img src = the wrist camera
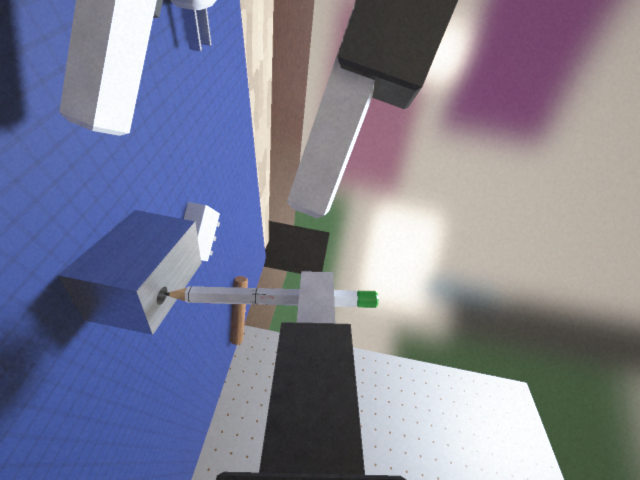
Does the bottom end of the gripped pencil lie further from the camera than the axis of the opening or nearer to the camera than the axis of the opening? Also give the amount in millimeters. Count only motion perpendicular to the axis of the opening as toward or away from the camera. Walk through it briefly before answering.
Leading end at [164, 294], opening at [162, 295]
Gap along the axis ≈ 0.2 mm
Pushed straight in, it lands at [164, 293]
Its miss has a component of 1.3 px further from the camera
Scale that way ≈ 1.1 px/mm
Offset = 1.3 / 1.1 = 1.2 mm
Answer: 1.2 mm further

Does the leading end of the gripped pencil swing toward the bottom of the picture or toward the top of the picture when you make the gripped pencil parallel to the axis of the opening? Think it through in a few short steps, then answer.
Leading end at [164, 294]
50 mm back along its center line: [276, 296]
If it were straight, that would be at [273, 316]
The difference has a component of 19.5 px toward the top of the picture
At about 2.32 px/mm, that's 19.5 / 2.32 = 8.4 mm
Its rear end leans asin(8.4 / 50) = 10° that way, so its leading end points toward the bottom of the picture
Answer: Up
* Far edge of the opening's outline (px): [166, 296]
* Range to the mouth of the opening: 15.2 cm
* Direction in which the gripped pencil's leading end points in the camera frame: [-1.00, -0.03, -0.01]
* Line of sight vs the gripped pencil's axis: 64 deg
